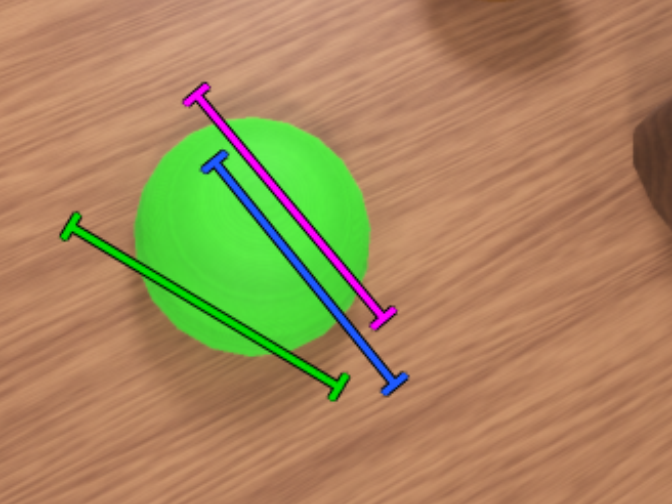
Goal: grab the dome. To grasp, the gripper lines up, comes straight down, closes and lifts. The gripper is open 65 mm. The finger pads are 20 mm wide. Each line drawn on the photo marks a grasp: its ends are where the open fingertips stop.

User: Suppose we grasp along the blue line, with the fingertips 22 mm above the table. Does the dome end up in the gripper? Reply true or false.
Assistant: false
